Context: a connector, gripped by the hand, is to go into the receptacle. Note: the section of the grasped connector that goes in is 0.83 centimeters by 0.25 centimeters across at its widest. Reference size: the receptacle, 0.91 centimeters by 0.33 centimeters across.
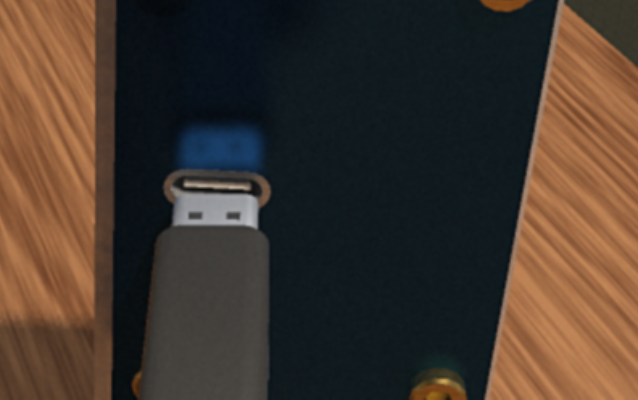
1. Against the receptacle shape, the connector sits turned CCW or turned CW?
CCW
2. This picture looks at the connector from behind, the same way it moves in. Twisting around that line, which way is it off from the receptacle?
Counterclockwise.
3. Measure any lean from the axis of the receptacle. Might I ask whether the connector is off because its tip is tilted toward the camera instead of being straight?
Yes
